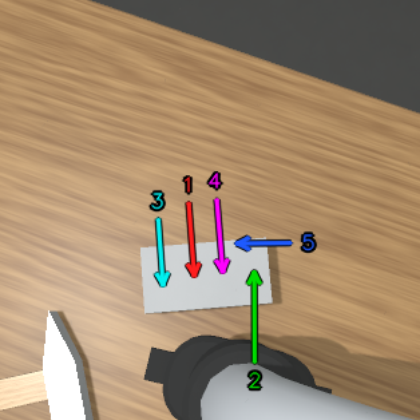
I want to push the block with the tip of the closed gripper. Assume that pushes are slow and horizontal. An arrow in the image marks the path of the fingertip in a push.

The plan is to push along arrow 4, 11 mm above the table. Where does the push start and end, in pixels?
From [216, 200] to [222, 271]

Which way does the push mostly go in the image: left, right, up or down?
down

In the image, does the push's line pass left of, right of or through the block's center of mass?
Right of it

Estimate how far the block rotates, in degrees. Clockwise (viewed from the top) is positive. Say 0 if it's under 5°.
24
